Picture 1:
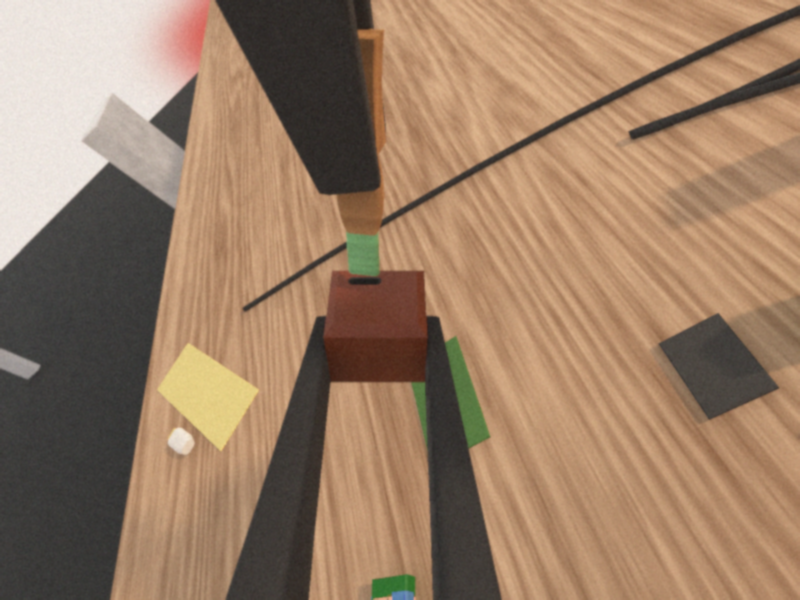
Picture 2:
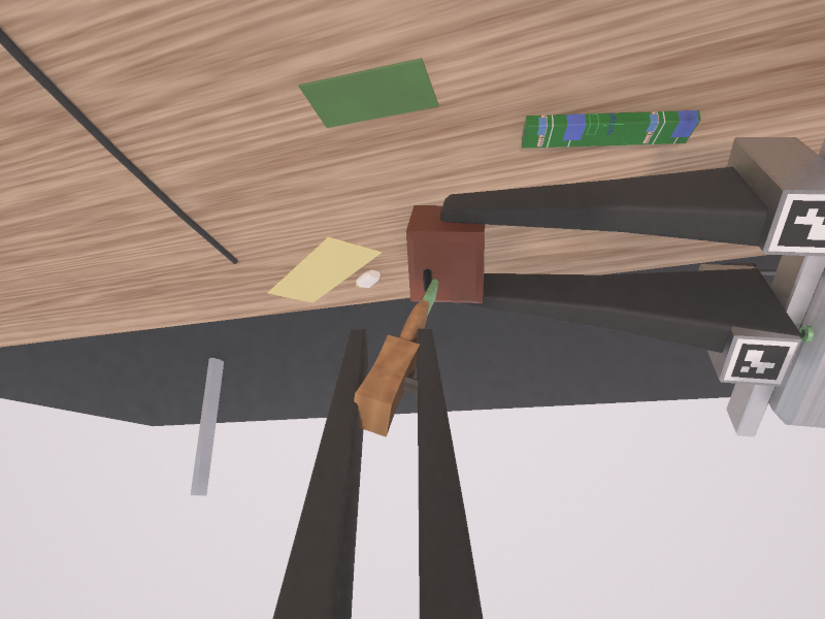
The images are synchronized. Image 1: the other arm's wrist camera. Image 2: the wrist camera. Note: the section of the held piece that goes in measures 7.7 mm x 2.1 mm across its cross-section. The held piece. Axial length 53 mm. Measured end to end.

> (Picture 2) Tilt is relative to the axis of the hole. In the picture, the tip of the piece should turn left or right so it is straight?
left
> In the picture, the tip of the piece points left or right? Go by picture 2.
right
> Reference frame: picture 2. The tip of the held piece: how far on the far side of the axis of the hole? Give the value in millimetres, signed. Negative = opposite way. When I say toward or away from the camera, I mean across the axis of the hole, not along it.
-0.7
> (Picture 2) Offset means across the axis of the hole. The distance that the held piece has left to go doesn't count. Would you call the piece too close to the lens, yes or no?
Yes
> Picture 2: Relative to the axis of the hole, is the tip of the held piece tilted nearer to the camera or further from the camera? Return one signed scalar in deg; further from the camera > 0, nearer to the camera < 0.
-2
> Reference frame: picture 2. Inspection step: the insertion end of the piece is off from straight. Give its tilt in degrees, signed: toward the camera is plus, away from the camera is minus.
2°
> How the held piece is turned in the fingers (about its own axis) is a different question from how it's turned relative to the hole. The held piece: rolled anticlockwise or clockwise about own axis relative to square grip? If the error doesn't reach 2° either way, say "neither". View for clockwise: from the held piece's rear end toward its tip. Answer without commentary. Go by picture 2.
Clockwise
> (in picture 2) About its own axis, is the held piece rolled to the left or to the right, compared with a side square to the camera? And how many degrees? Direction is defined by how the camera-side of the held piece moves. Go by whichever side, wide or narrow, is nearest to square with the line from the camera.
13° left
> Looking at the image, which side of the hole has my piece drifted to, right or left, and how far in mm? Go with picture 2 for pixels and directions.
Right, 2.3 mm
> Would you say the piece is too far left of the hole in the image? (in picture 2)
No
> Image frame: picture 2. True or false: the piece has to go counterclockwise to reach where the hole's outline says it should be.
True.
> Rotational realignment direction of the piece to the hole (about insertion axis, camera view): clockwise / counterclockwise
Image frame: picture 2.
counterclockwise
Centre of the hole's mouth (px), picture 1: (364, 280)
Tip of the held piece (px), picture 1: (364, 272)
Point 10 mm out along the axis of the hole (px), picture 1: (362, 251)
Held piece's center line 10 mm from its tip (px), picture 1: (362, 236)
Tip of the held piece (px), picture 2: (434, 289)
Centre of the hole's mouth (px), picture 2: (427, 280)
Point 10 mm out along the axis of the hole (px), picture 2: (424, 298)
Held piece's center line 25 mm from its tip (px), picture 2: (408, 339)
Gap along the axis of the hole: 5.2 mm
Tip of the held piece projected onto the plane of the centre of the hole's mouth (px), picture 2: (435, 280)
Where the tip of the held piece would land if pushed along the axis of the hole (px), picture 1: (365, 287)
